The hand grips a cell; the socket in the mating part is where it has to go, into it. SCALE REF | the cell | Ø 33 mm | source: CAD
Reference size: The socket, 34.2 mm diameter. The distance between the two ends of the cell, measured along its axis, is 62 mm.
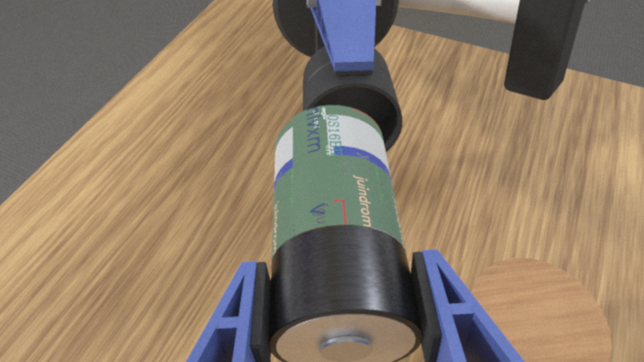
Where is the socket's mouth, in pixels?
[352, 126]
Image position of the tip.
[329, 145]
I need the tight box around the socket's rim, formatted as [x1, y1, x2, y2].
[306, 86, 398, 161]
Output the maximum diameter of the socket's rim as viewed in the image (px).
92 px
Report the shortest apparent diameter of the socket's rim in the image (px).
74 px
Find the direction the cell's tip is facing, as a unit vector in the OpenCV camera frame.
[-0.03, -0.70, 0.71]
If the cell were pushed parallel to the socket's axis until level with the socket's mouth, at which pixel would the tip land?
[325, 99]
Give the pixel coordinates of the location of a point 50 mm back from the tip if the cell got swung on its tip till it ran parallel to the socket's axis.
[338, 283]
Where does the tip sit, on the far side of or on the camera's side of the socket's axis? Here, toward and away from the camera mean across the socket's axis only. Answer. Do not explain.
Camera's side
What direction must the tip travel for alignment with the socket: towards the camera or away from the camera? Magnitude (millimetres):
Away, 13.3 mm
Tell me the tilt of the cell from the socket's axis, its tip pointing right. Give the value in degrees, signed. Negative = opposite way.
0
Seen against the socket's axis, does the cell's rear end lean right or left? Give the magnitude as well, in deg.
0 degrees
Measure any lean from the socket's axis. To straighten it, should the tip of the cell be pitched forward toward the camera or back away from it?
The tip should be pitched back away from the camera.
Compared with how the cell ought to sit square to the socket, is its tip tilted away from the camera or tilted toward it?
Toward it
